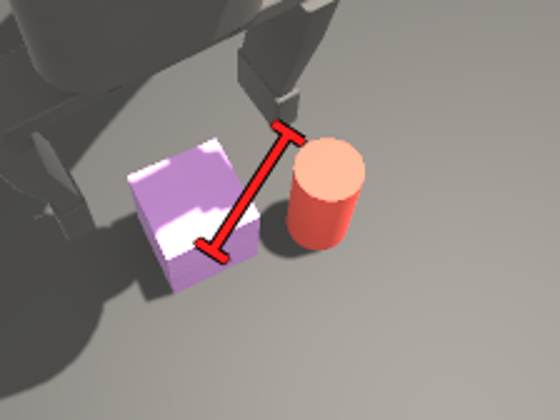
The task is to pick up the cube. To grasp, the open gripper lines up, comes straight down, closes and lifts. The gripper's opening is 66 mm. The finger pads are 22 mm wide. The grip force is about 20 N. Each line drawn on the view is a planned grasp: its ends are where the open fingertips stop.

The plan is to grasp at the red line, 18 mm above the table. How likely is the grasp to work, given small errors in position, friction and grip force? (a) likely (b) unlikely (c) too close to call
b
